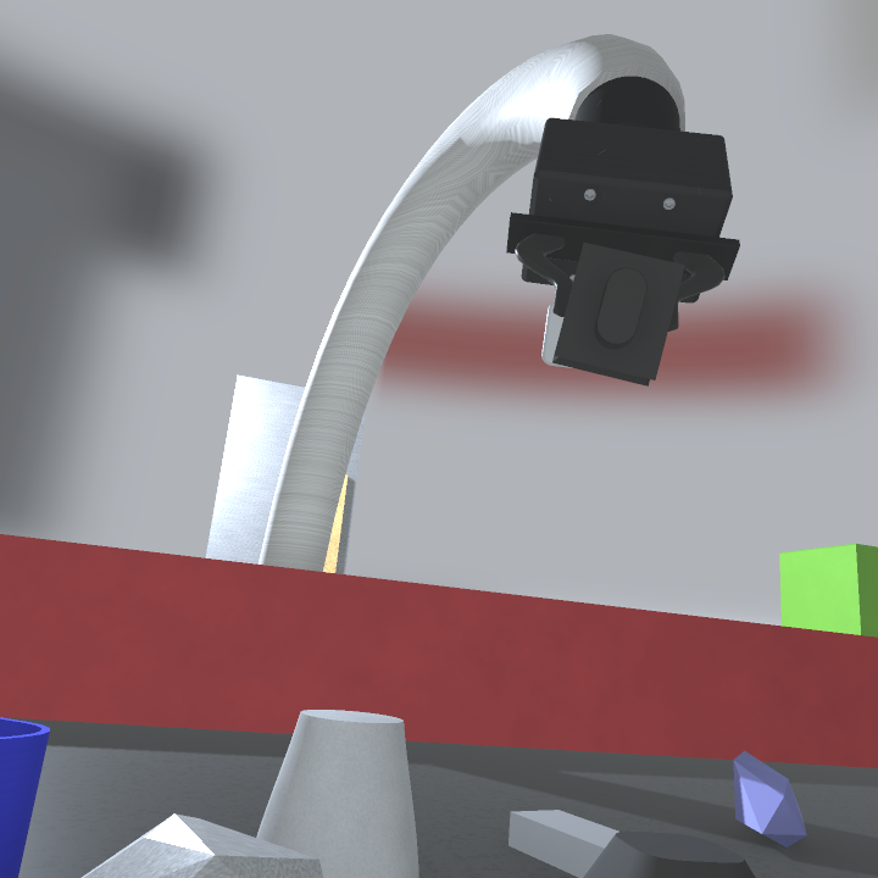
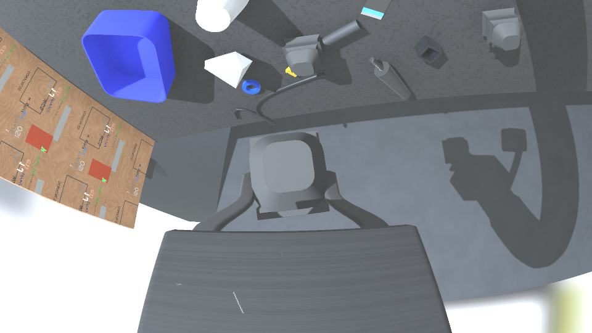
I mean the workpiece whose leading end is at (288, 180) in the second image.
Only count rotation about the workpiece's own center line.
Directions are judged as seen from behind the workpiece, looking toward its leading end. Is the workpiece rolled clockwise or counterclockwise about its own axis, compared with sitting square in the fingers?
Counterclockwise
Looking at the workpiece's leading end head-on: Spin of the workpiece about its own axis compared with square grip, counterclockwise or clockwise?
Clockwise
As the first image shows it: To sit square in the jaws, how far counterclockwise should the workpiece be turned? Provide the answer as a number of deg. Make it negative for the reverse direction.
6
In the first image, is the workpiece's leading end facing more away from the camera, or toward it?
Toward
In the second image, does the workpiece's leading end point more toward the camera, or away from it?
Away
